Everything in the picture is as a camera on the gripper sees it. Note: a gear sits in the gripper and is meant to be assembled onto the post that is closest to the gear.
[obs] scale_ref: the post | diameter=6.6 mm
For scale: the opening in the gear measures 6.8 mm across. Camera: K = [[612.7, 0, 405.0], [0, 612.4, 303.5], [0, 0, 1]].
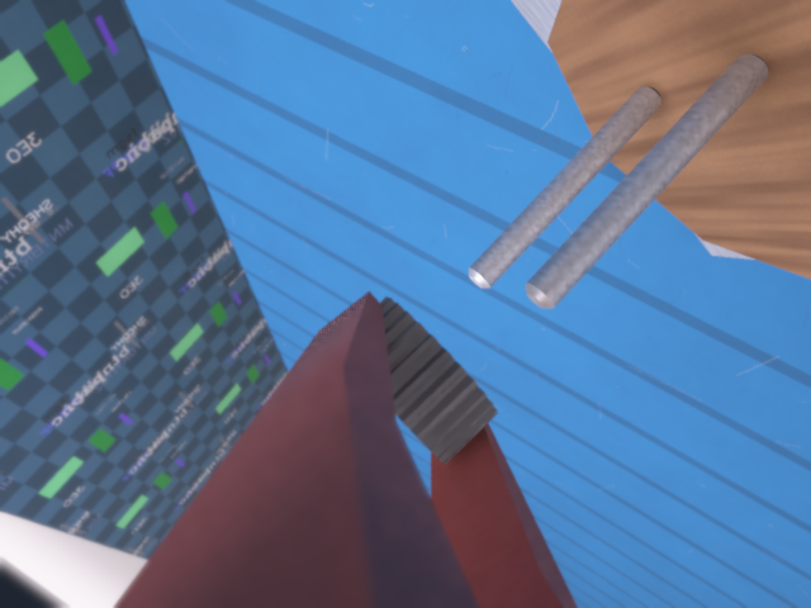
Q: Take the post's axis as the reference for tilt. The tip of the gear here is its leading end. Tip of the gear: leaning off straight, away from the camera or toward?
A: Away

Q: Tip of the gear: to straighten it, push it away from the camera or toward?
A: Toward

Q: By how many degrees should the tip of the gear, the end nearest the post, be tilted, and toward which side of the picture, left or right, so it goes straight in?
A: 3° to the left

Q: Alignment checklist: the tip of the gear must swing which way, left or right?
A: left

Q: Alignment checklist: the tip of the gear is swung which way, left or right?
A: right

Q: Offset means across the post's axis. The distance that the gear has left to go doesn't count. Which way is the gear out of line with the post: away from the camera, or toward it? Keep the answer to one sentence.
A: It is out of line toward the camera.

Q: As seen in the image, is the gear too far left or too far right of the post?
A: Too far left

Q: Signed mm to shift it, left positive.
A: -5.5 mm

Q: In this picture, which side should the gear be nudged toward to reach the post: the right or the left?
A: It should be nudged toward the right.
